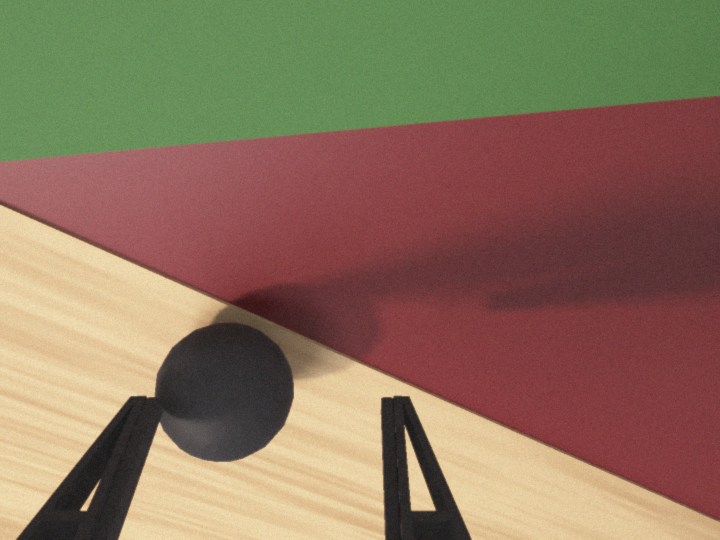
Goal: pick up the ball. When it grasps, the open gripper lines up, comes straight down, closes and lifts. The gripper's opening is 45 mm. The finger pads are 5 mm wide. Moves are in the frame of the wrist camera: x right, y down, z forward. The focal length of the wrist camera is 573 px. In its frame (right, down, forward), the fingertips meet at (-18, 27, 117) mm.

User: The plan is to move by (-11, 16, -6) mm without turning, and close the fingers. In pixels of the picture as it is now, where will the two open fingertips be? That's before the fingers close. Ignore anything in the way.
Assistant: (94, 494) and (325, 494)

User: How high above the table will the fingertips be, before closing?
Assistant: 40 mm

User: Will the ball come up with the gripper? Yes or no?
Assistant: No

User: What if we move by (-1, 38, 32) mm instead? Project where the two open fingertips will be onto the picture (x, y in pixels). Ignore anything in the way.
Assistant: (202, 521) and (374, 521)
